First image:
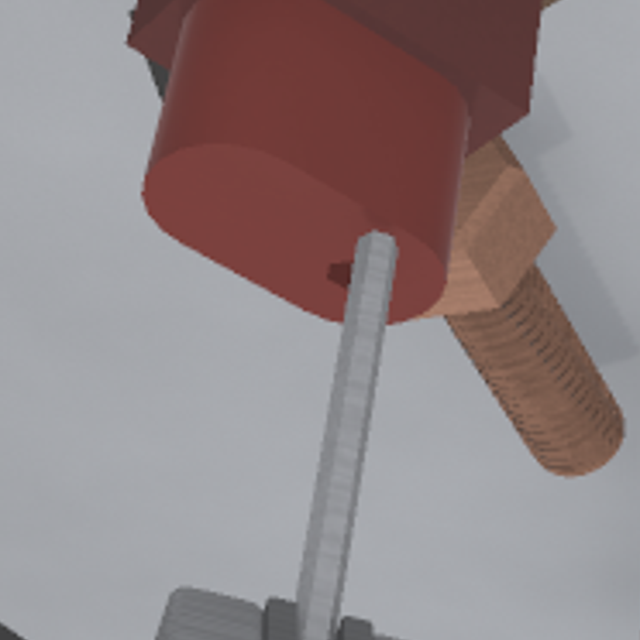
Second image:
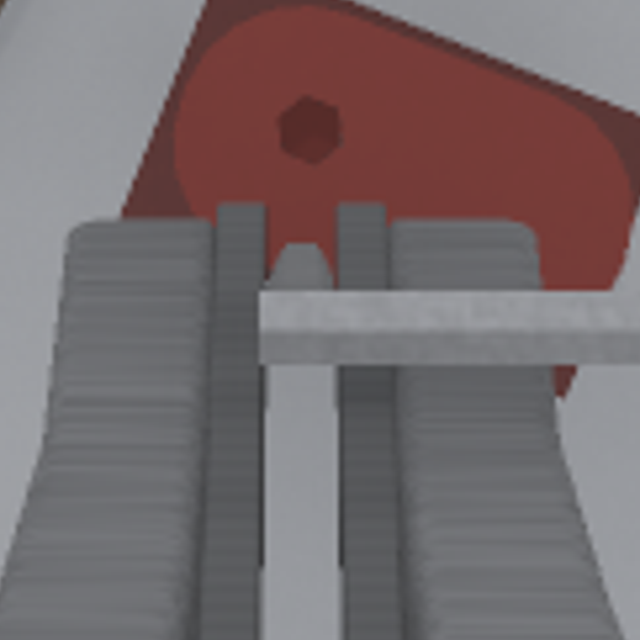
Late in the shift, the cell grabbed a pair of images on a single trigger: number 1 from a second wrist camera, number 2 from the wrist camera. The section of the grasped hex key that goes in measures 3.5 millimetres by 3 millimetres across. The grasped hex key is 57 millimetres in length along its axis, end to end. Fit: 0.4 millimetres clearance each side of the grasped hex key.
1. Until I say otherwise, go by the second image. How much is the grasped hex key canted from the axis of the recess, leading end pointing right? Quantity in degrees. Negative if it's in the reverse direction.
0
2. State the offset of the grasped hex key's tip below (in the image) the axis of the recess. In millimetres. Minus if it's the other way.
+8
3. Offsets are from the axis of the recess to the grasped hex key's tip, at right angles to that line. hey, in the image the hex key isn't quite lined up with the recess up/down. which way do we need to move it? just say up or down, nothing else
up
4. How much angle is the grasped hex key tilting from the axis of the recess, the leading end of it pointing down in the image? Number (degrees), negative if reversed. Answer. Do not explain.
0
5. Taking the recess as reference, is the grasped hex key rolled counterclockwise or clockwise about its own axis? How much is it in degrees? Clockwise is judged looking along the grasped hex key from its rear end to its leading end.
22 degrees counterclockwise
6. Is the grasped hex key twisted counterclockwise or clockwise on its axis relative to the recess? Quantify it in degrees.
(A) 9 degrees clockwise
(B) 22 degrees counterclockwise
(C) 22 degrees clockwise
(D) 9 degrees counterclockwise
B
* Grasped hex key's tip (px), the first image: (378, 241)
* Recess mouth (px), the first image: (349, 275)
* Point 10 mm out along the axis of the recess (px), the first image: (333, 368)
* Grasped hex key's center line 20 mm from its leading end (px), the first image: (345, 441)
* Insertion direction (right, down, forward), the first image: [0.15, -0.82, 0.56]
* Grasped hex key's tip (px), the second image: (301, 268)
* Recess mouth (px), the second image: (310, 130)
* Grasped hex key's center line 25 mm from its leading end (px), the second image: (301, 290)
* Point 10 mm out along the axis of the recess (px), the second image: (310, 130)
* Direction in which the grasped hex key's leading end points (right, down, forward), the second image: [0.00, 0.10, 0.99]
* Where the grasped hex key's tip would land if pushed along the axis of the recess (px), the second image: (301, 267)
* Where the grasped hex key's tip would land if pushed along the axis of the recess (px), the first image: (381, 224)
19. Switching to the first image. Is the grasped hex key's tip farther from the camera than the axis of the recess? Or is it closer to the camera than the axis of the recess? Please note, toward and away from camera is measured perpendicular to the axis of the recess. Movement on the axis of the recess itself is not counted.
Closer
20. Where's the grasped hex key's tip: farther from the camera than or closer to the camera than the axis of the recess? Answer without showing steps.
Closer
